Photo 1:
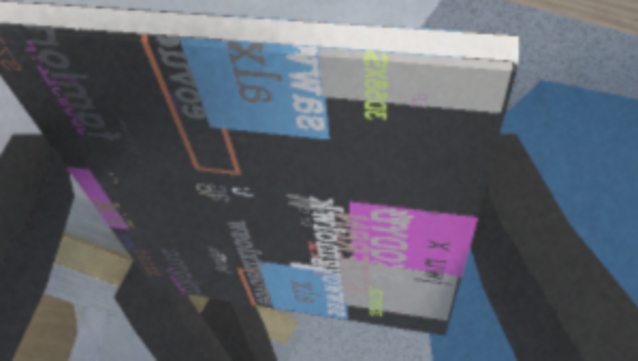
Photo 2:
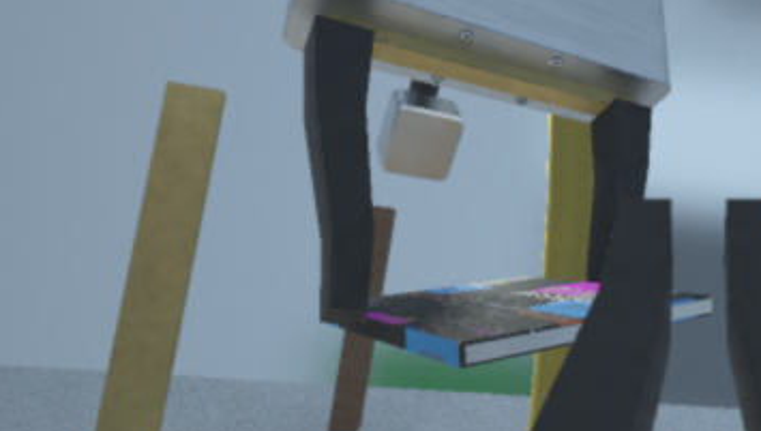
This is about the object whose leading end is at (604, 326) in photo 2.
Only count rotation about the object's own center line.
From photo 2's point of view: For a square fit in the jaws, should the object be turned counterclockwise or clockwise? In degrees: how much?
clockwise, 12 degrees
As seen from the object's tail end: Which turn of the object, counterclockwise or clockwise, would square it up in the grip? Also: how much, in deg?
counterclockwise, 12 degrees
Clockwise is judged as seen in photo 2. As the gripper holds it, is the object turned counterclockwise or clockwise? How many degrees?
counterclockwise, 12 degrees
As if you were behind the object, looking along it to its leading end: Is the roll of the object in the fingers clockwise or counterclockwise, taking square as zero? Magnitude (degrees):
clockwise, 12 degrees
